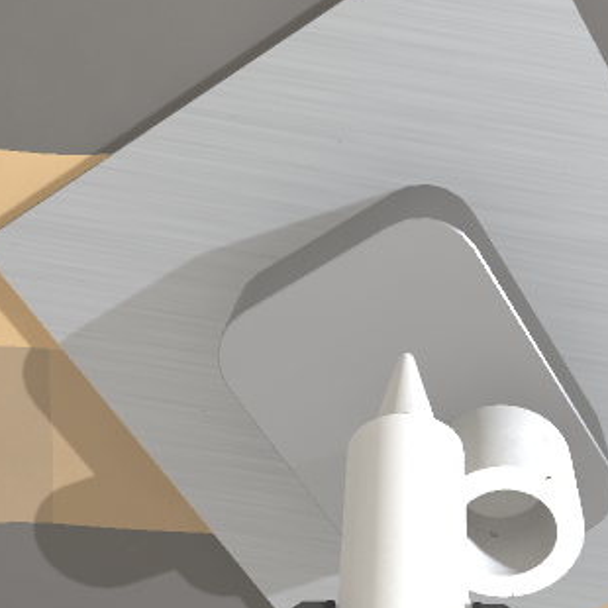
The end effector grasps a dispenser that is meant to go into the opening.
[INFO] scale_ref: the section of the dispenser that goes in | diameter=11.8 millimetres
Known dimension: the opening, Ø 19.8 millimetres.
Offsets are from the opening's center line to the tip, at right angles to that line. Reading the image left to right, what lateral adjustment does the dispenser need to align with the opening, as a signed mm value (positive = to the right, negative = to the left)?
+16.7 mm
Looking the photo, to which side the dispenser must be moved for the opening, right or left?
Right
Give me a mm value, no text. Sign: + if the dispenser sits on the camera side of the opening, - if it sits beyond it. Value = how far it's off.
41.3
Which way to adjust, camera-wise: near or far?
Far.
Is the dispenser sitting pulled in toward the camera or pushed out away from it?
Pulled in toward the camera, 41.3 mm.
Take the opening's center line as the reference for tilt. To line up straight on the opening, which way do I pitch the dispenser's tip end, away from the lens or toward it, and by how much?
Away from the lens, 18°
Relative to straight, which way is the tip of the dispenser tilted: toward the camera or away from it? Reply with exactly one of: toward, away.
toward
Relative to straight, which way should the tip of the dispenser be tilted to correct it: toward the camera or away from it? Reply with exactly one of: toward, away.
away
